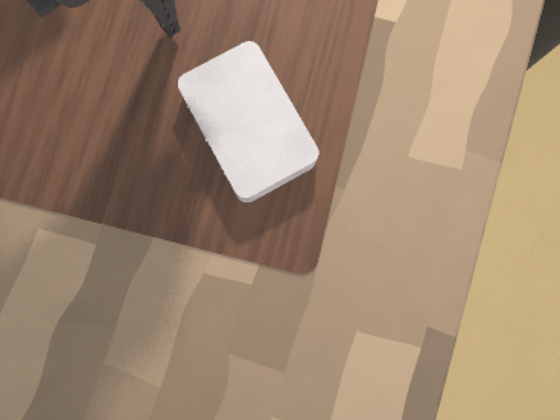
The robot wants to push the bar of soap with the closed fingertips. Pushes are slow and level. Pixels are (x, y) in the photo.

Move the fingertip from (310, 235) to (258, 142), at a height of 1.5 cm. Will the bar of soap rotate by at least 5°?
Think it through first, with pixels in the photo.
In the photo, it goes mostly up.
The center of mass is at (248, 122).
The push's line passes through the center of mass.
Pushing up, through the center of mass, slides it with almost no turn.
Answer: No.
